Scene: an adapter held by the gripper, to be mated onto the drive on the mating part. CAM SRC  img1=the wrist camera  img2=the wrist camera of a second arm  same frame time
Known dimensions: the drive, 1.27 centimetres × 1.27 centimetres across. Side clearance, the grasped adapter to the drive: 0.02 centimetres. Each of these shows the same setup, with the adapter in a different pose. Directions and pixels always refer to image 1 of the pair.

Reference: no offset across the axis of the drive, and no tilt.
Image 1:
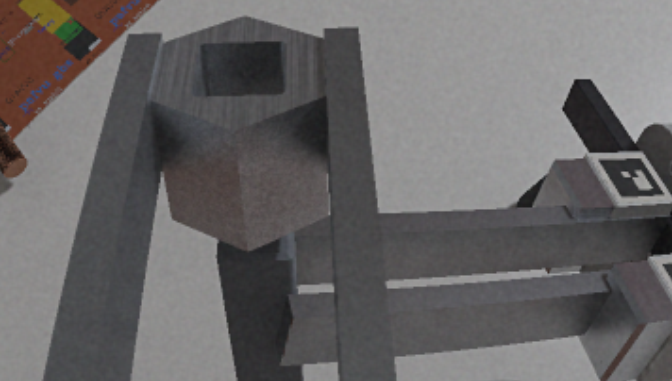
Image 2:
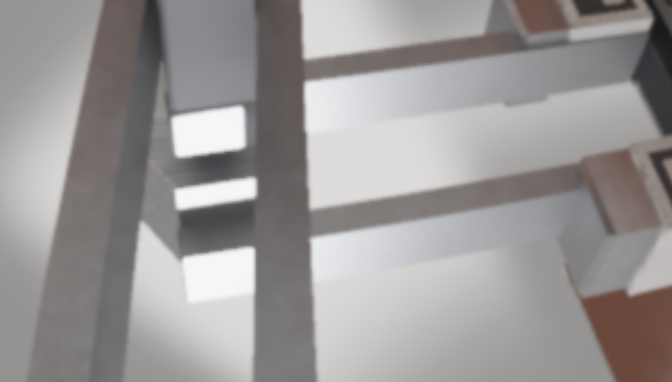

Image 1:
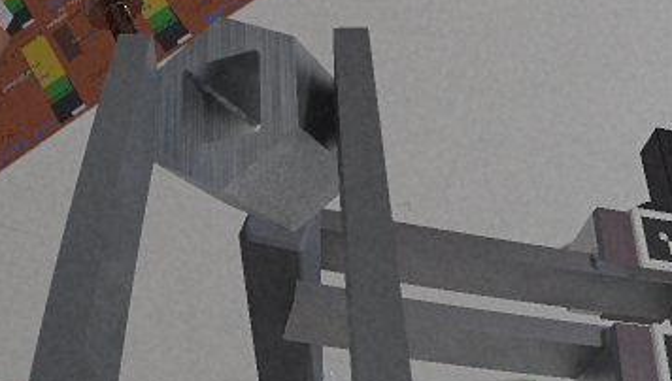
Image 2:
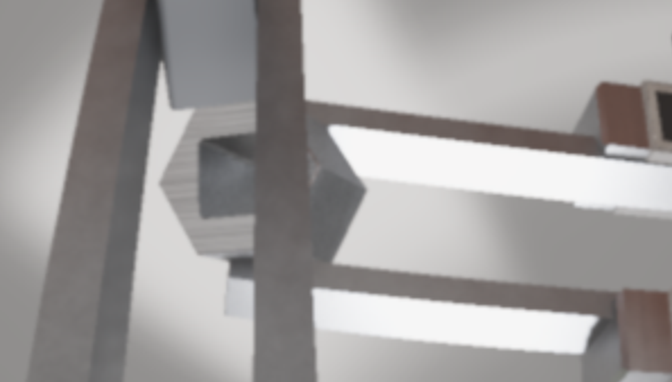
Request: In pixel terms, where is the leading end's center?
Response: (290, 152)
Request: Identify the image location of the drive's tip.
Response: (279, 216)
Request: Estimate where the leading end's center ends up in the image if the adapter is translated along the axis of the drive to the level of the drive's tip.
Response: (294, 231)

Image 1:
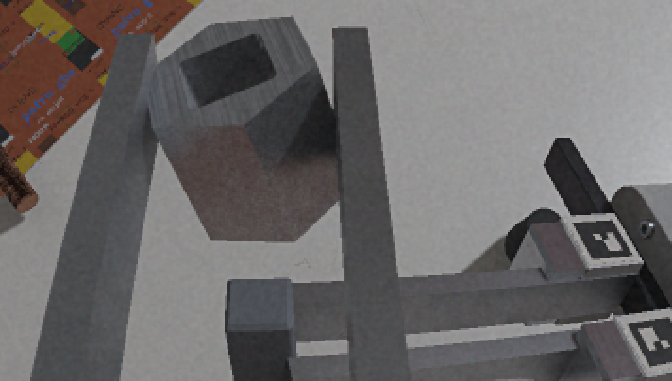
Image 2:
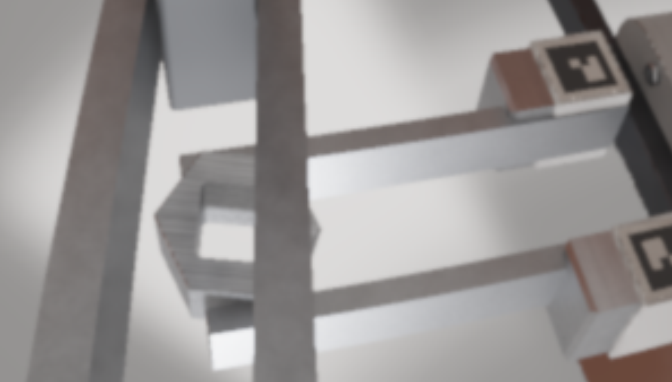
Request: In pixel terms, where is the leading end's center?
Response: (274, 185)
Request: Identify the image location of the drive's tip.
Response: (258, 301)
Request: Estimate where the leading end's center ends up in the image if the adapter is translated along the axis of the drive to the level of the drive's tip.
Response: (284, 311)

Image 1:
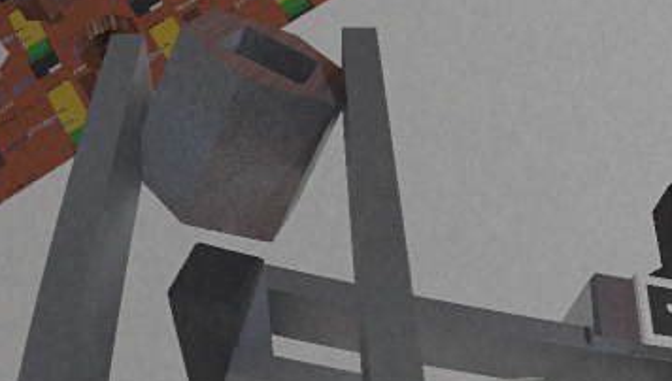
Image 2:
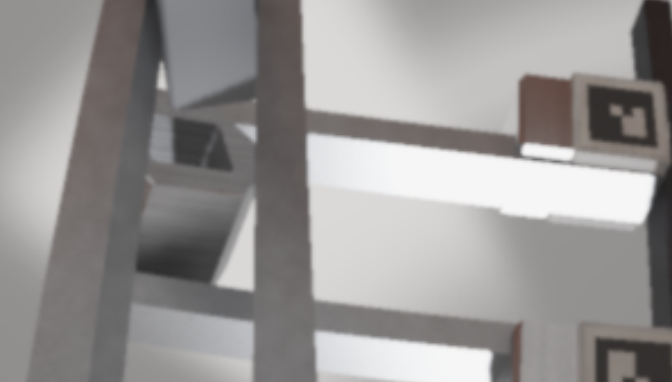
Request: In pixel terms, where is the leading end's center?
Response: (213, 188)
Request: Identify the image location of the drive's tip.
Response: (215, 273)
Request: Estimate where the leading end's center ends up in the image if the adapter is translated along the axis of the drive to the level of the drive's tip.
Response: (223, 255)

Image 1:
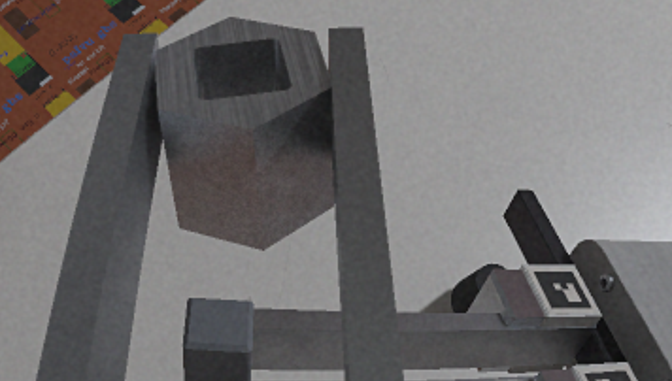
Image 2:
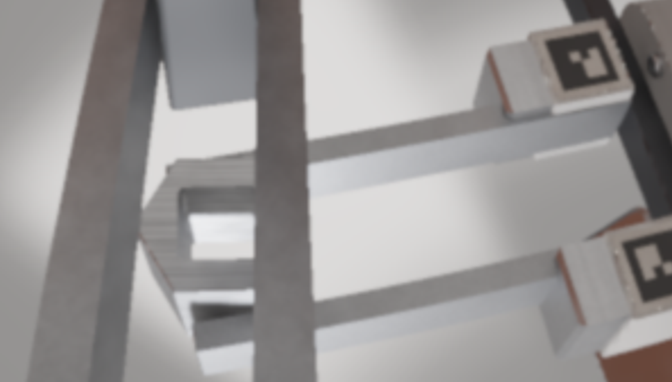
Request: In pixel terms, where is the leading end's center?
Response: (251, 188)
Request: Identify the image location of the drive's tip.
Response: (219, 321)
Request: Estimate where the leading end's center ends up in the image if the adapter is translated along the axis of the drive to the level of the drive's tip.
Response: (244, 319)

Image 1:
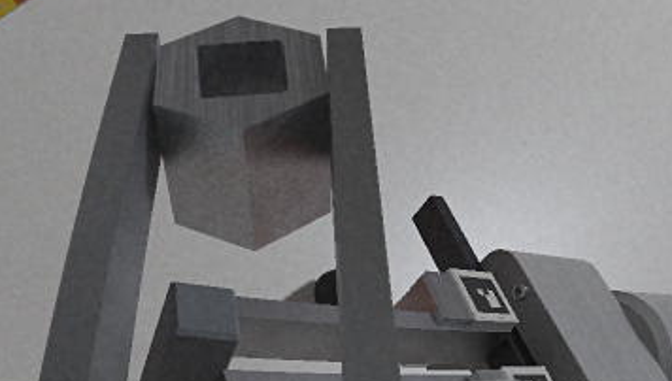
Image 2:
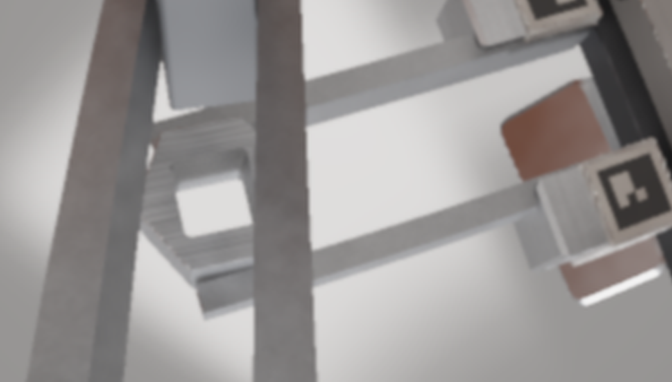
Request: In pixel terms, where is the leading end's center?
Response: (251, 188)
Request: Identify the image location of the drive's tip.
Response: (205, 307)
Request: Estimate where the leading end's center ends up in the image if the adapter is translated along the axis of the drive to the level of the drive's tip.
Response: (205, 308)
